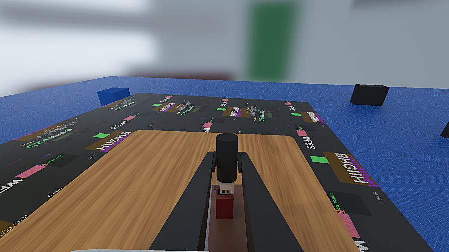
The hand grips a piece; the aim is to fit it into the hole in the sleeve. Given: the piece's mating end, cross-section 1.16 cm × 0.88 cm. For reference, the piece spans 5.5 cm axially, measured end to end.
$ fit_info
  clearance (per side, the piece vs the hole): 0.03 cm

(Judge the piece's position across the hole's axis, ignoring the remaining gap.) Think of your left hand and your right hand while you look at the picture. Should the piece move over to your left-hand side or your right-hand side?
It should move over to the left-hand side.
